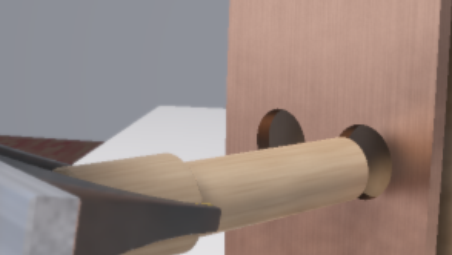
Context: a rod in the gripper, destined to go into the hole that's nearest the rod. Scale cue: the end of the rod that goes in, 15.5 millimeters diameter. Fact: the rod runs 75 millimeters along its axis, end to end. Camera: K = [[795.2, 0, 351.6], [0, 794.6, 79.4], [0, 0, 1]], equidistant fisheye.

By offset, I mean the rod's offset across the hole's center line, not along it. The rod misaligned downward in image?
Yes
